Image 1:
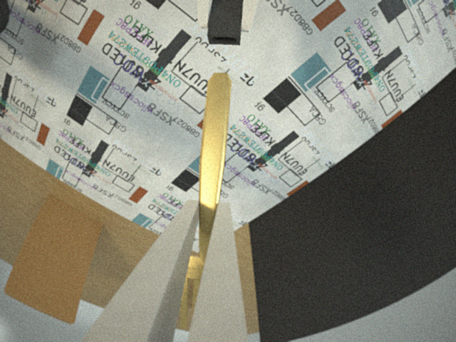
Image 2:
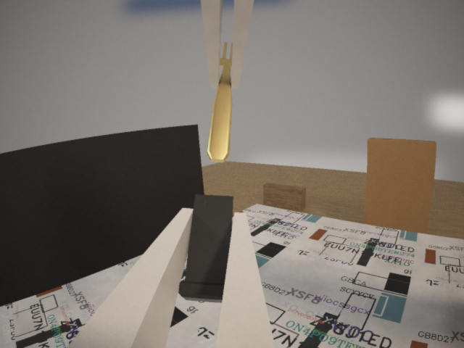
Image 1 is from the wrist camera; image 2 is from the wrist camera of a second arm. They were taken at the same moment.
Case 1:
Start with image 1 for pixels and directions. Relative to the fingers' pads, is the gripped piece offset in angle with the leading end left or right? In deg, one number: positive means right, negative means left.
0
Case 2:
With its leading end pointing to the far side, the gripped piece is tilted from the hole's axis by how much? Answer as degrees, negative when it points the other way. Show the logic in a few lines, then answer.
If it were straight, the gripped piece would be seen about 66° from end-on
It's seen about 63° from end-on
Its back end leans 66 - 63 = 3° to the near side, so its leading end points to the far side
Answer: +3
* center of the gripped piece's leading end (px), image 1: [220, 73]
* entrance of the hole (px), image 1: [224, 40]
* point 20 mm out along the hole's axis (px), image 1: [220, 76]
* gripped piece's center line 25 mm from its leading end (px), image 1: [215, 126]
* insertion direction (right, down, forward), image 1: [0.08, -1.00, 0.02]
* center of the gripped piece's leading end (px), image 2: [217, 160]
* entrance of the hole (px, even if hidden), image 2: [214, 200]
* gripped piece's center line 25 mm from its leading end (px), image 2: [220, 122]
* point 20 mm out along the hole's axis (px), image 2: [218, 164]
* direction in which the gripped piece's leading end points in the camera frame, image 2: [-0.04, 0.83, -0.55]
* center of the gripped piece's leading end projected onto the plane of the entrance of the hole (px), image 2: [213, 197]
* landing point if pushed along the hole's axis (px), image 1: [224, 37]
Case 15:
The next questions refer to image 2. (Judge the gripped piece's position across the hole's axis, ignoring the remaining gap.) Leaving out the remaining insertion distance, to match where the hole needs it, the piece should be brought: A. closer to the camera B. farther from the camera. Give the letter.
B
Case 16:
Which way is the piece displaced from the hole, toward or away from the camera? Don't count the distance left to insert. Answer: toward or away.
toward
